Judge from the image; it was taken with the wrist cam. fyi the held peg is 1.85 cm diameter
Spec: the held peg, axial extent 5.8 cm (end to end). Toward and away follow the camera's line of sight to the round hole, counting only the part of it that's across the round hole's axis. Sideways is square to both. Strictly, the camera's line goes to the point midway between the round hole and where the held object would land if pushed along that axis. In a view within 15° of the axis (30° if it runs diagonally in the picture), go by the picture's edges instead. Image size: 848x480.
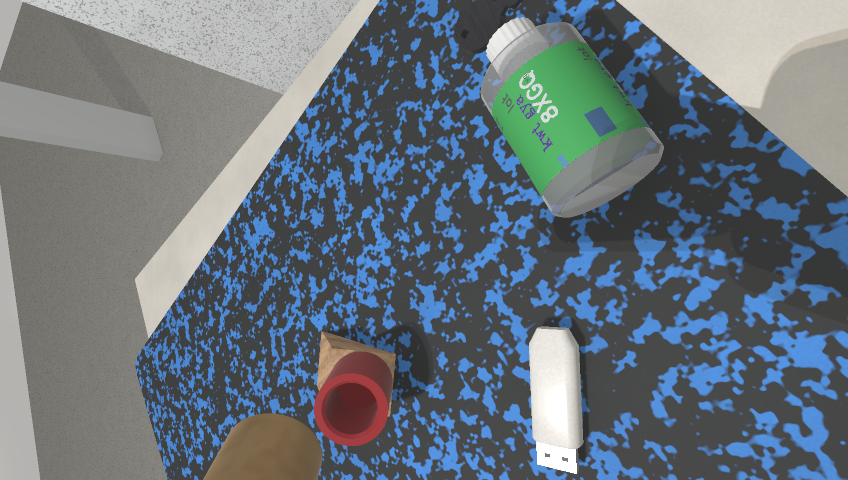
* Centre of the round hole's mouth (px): [351, 409]
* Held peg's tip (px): [274, 453]
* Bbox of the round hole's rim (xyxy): [324, 383, 377, 435]
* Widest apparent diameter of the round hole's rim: 53 px
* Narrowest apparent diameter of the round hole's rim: 51 px
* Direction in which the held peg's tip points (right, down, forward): [0.00, -0.32, 0.95]
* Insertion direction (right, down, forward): [0.00, -0.05, 1.00]
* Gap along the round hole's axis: 91 mm
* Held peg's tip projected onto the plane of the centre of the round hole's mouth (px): [349, 335]

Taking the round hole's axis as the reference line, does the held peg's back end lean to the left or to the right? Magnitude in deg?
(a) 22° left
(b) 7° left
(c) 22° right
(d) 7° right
d

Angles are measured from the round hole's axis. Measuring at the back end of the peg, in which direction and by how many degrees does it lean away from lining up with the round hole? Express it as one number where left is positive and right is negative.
-7°

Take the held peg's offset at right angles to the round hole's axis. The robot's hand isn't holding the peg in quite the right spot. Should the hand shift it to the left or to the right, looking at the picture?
It should shift it to the right.

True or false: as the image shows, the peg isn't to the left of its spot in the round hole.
False

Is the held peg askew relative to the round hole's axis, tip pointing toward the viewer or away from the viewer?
Toward

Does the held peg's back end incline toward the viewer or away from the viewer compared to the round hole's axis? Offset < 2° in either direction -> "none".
Away

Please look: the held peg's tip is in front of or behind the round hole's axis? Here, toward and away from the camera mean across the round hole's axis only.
In front

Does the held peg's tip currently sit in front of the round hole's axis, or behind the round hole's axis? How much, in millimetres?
In front, 27 mm
